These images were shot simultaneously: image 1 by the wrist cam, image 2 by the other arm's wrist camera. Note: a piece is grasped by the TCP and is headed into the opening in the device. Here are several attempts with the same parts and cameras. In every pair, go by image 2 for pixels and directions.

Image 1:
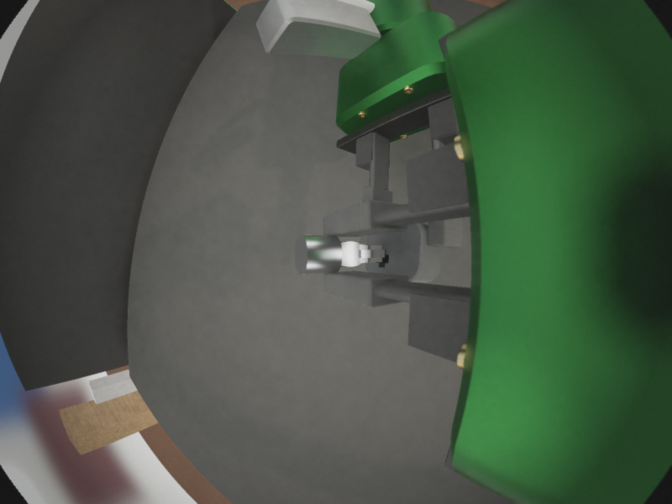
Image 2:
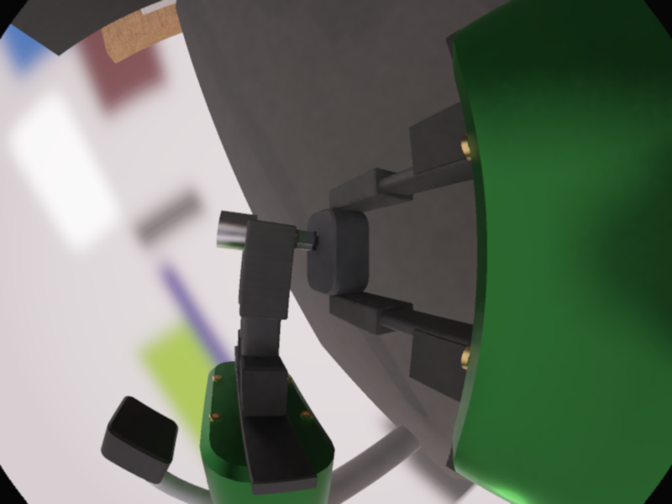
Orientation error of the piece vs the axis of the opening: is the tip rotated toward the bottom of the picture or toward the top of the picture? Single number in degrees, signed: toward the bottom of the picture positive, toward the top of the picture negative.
+6.4
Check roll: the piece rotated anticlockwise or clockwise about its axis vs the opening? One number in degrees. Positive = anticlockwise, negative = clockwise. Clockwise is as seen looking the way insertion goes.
+1.3
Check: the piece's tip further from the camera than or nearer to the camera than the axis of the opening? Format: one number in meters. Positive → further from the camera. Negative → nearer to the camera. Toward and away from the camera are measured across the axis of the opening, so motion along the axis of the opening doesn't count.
-0.002
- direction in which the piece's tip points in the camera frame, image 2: [0.91, 0.12, 0.39]

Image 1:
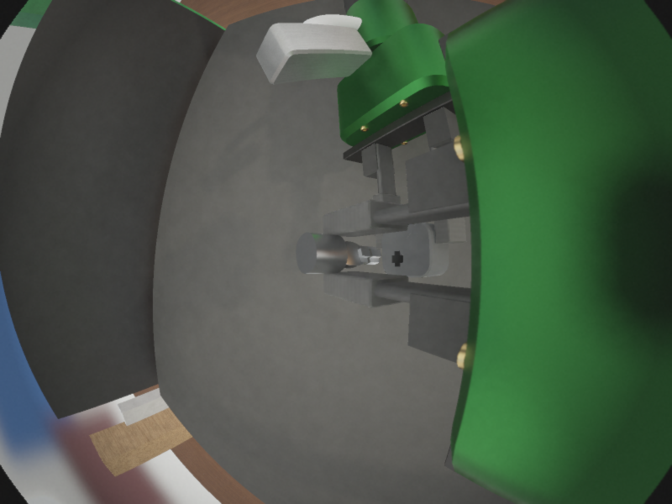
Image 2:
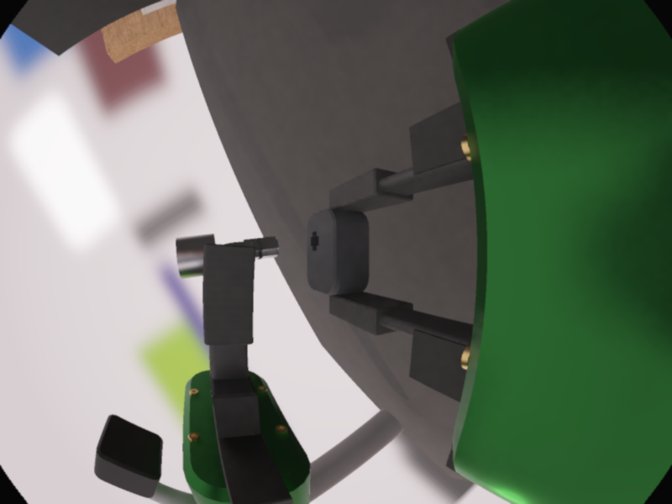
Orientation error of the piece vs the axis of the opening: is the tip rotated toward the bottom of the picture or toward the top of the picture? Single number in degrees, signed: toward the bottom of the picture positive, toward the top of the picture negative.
-6.6
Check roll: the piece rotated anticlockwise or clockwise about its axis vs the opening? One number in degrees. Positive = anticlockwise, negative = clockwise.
+17.5
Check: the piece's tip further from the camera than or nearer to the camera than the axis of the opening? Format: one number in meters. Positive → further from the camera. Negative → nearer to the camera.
-0.002
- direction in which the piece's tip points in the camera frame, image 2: [0.86, -0.12, 0.50]

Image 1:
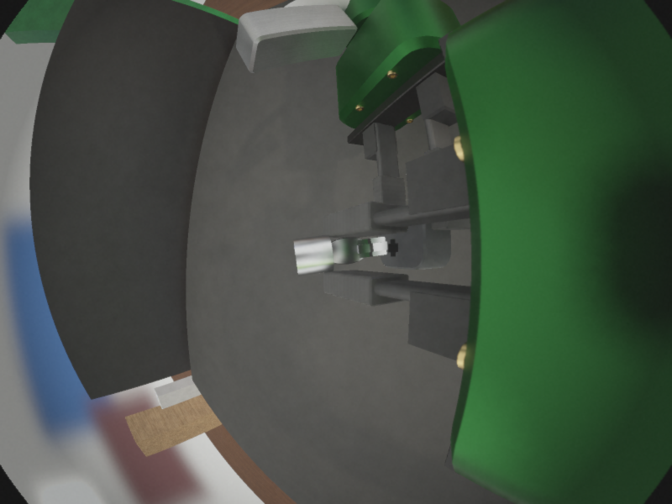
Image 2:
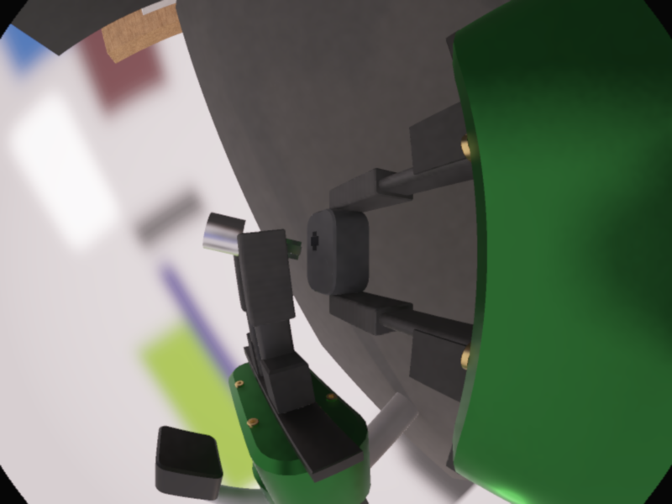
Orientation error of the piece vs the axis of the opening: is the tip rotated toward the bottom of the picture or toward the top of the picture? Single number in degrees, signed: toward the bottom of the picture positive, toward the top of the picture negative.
+12.0
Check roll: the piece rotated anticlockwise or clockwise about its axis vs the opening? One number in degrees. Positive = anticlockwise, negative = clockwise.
-1.8
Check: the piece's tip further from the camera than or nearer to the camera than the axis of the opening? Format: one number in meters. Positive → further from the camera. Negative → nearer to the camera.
-0.001
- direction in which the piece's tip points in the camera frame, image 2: [0.91, 0.21, 0.36]

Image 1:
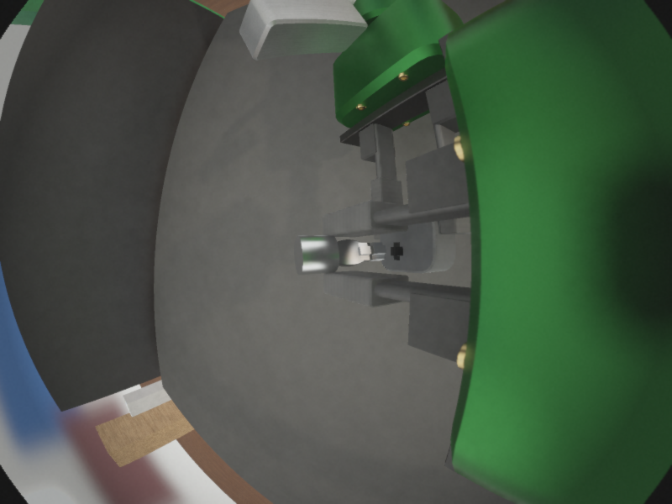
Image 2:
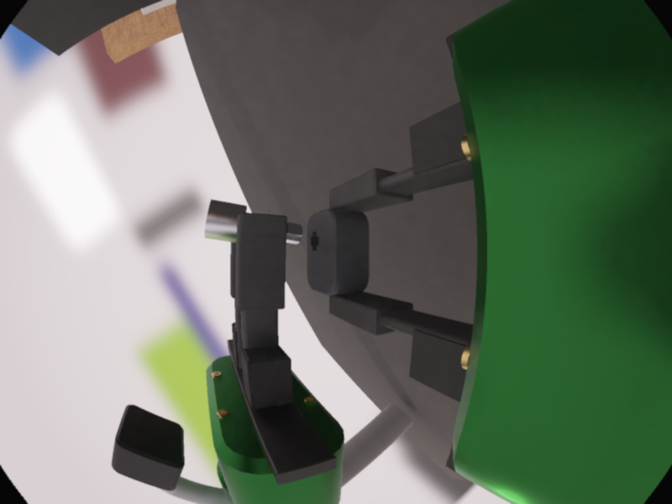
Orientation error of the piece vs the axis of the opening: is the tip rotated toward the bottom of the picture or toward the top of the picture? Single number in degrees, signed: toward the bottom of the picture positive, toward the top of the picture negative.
+8.0
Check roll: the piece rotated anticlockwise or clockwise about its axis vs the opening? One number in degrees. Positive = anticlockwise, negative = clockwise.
+14.6
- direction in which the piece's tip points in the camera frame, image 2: [0.88, 0.14, 0.45]

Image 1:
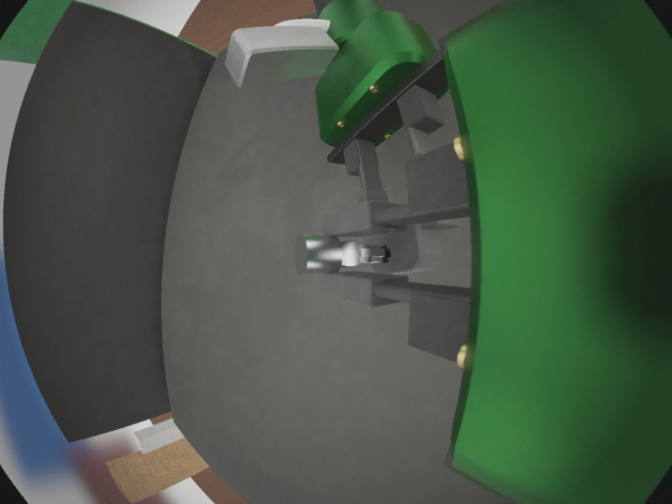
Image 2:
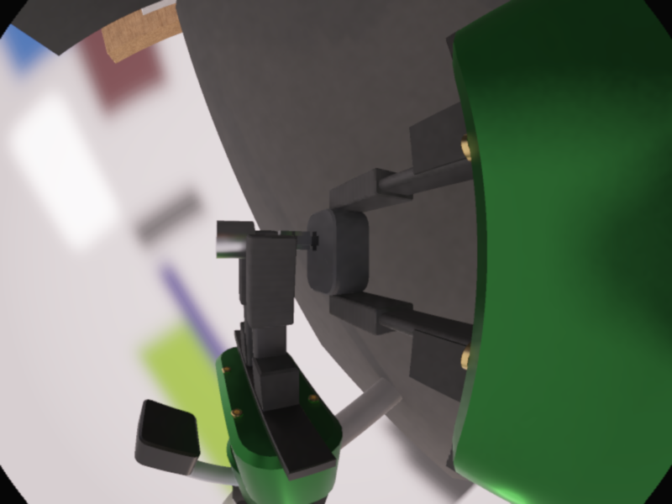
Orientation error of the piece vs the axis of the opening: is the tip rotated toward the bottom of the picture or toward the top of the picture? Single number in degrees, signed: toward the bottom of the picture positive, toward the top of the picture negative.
-0.1
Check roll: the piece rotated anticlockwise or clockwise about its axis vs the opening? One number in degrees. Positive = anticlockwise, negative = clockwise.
0.0
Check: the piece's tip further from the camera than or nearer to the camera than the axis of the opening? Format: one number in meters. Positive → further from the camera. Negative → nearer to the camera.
0.000
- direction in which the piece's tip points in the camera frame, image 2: [0.87, 0.00, 0.49]
